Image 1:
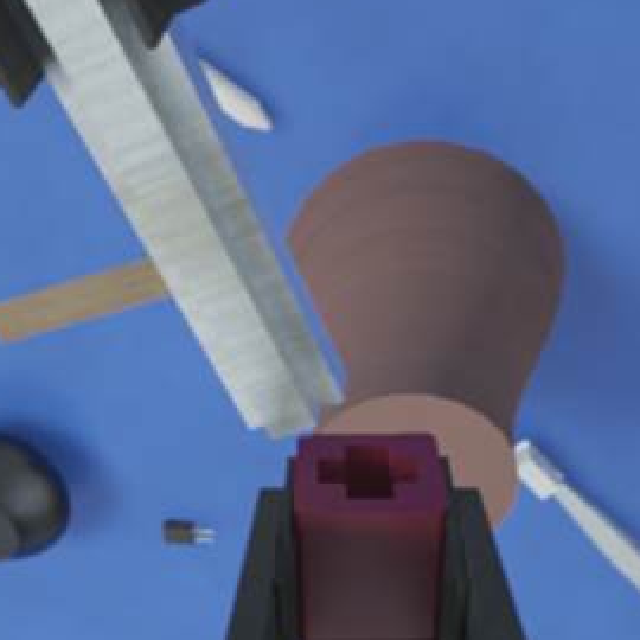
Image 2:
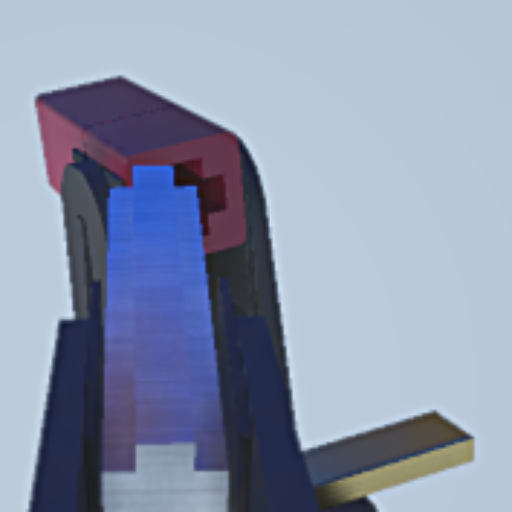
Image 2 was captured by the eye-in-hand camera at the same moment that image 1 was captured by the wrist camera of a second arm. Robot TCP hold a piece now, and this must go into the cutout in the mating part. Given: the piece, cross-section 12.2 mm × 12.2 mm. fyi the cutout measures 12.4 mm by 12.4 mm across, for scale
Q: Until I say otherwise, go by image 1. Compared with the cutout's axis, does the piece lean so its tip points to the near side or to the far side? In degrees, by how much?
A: Far side, 7.5°
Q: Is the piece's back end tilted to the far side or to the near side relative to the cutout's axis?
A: Near side
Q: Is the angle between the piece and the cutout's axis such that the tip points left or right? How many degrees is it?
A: Right, 21.2°
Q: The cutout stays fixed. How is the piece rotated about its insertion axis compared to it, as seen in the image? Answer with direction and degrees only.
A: clockwise 5.1 degrees
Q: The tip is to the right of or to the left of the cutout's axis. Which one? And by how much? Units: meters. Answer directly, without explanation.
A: Left, 0.008 m
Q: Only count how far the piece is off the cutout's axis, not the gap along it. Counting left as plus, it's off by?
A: 8 mm
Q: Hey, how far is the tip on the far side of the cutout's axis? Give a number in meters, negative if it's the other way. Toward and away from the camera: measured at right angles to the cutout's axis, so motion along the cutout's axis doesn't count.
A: 0.004
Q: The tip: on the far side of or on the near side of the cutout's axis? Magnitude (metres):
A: Far side, 0.004 m
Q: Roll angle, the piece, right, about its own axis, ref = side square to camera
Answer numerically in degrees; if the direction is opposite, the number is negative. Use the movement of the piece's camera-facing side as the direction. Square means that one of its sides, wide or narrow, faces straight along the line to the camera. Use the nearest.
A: -20.3
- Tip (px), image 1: [298, 401]
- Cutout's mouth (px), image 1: [368, 470]
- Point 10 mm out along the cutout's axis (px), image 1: [369, 398]
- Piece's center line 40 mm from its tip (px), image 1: [131, 80]
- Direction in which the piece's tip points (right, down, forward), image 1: [0.37, 0.68, 0.63]
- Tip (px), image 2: [152, 205]
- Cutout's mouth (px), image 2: [188, 201]
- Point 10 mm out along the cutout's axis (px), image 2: [215, 219]
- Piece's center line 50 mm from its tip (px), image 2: [161, 415]
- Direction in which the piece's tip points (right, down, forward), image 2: [0.00, -0.57, 0.82]
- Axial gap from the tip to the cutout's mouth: 0.008 m
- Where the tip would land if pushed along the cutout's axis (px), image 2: [133, 191]
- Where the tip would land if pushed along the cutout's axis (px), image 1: [300, 456]
